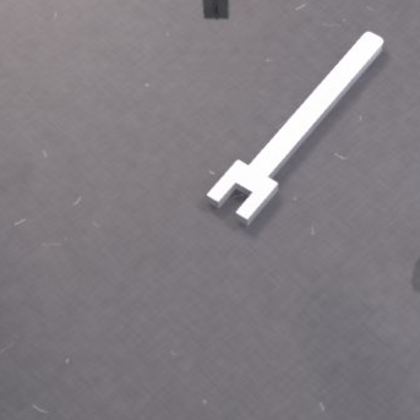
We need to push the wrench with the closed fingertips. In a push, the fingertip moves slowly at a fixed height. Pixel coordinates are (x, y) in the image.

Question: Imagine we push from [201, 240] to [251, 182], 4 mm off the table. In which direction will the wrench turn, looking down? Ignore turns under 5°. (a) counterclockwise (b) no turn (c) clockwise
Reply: b
